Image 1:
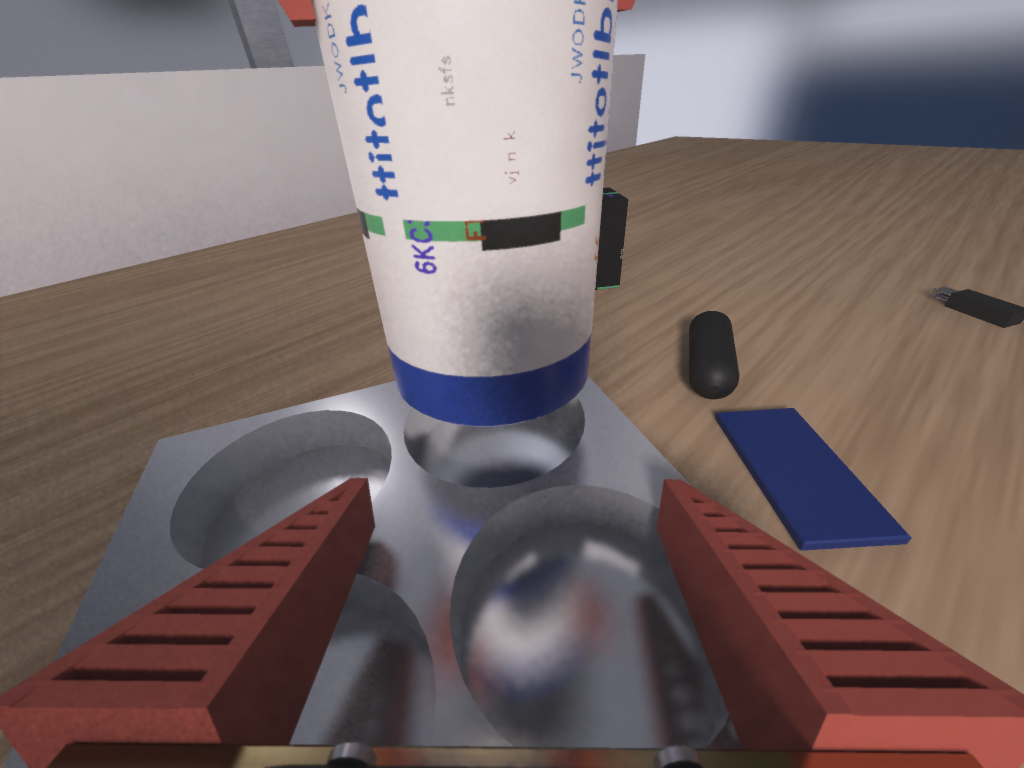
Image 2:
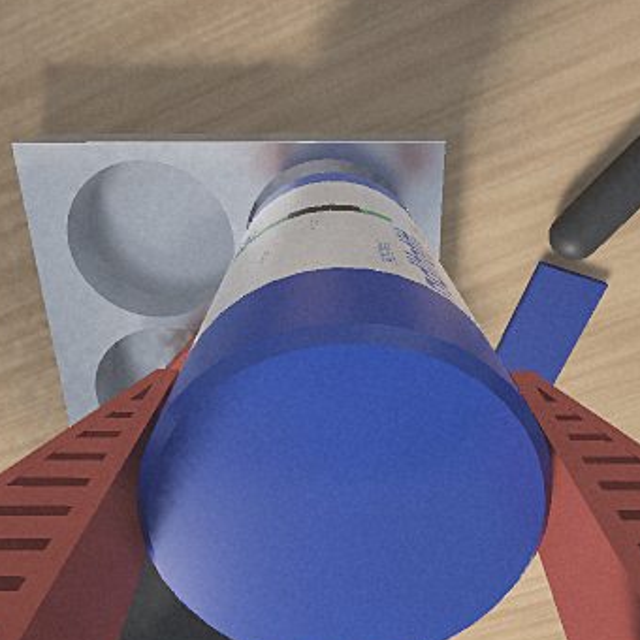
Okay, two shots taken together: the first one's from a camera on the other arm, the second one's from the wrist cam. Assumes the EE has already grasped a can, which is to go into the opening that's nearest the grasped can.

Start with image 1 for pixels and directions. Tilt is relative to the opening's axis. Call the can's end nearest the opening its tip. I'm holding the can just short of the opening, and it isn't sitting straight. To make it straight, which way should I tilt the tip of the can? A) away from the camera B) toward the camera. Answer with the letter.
A
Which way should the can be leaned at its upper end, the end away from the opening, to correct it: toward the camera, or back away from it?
Toward the camera
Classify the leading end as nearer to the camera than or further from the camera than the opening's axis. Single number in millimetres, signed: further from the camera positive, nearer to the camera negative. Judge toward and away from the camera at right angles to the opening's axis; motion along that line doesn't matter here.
1
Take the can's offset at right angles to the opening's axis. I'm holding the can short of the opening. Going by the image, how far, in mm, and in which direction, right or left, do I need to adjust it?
1 mm, left
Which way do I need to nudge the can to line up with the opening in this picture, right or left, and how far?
Left, 1 mm
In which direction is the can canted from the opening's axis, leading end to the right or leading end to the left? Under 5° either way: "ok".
ok
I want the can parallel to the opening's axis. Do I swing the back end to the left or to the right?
left
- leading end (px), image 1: (493, 371)
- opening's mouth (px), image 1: (494, 416)
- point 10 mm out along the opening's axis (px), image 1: (491, 393)
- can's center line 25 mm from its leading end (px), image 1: (487, 297)
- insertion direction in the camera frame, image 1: [0.06, 0.80, 0.59]
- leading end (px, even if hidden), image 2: (332, 259)
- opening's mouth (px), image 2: (329, 242)
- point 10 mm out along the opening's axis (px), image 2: (328, 251)
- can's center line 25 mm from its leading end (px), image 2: (333, 287)
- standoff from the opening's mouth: 18 mm
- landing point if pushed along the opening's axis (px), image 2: (333, 241)
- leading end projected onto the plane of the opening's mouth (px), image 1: (497, 414)
